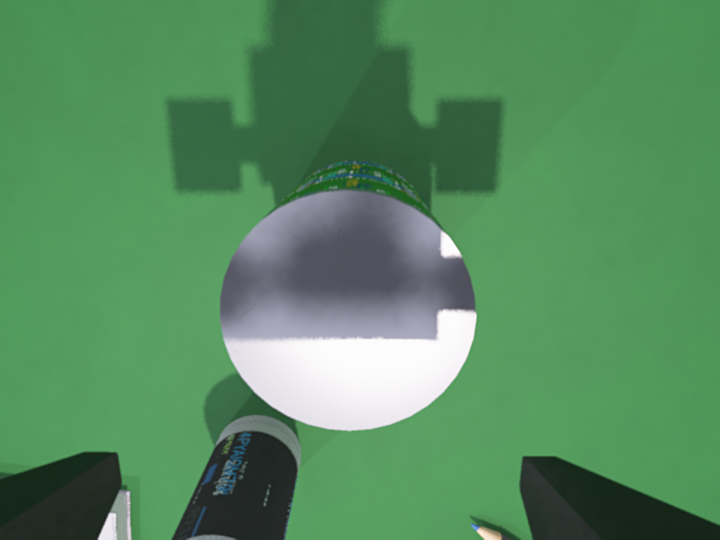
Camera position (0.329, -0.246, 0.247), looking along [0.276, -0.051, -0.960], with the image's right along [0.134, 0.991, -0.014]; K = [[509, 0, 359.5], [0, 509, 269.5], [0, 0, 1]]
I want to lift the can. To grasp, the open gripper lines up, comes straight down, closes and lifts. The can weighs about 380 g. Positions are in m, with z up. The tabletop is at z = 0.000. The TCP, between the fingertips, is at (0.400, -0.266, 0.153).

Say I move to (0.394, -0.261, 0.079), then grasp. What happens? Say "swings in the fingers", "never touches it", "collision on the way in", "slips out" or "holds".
holds
